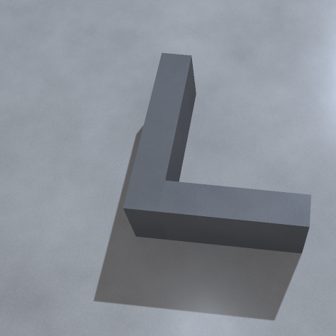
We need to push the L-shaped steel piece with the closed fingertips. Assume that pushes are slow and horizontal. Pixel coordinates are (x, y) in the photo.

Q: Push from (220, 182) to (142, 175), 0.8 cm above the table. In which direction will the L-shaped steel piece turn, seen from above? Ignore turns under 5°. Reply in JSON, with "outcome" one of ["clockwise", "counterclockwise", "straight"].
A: {"outcome": "straight"}
